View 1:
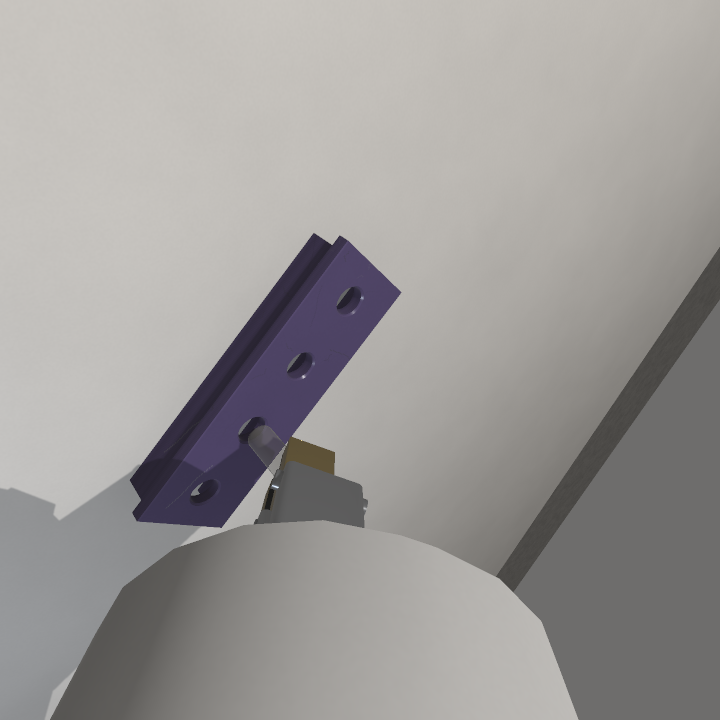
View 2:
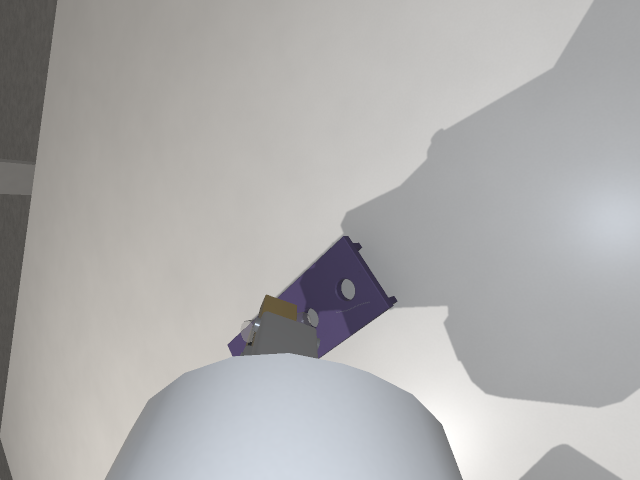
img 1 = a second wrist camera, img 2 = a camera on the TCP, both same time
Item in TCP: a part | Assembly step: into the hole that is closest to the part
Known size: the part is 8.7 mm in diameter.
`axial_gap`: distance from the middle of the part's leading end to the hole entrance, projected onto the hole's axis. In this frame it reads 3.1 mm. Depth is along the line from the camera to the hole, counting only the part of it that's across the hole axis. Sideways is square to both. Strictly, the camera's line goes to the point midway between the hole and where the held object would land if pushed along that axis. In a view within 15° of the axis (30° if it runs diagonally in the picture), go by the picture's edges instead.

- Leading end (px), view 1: (258, 434)
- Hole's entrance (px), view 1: (252, 430)
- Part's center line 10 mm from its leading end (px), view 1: (275, 455)
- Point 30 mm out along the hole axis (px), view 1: (304, 491)
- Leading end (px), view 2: (305, 321)
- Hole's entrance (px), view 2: (309, 318)
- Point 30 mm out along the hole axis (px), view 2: (264, 333)
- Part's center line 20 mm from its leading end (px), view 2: (275, 326)
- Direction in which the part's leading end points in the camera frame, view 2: [0.64, 0.05, 0.77]
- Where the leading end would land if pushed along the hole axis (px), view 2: (309, 319)
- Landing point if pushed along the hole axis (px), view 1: (253, 428)

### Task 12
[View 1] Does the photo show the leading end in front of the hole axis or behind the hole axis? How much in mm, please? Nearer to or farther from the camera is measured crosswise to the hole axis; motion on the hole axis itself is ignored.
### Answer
In front, 0.4 mm

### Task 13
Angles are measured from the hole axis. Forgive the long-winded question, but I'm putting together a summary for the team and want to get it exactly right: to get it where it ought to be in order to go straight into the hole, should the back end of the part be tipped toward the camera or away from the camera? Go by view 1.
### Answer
Toward

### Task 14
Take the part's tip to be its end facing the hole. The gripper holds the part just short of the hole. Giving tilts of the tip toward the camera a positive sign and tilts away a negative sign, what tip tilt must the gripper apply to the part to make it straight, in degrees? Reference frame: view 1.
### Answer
-5.2°

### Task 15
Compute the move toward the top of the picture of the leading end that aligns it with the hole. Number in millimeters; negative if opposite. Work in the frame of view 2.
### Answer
0.4
